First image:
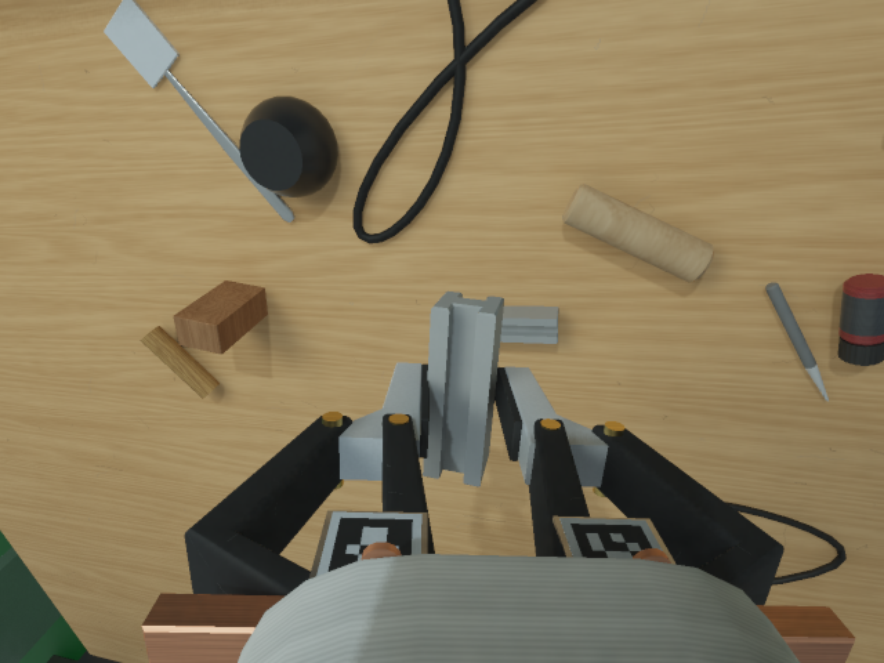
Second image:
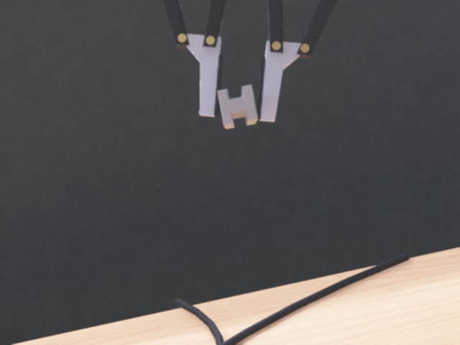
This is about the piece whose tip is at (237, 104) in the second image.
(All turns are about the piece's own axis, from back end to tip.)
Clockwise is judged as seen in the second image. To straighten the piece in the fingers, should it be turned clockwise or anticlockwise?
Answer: clockwise
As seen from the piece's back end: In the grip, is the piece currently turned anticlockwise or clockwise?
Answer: clockwise
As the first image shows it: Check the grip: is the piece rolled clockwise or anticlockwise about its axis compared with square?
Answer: clockwise
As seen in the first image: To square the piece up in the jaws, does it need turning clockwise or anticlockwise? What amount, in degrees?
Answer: 15° anticlockwise
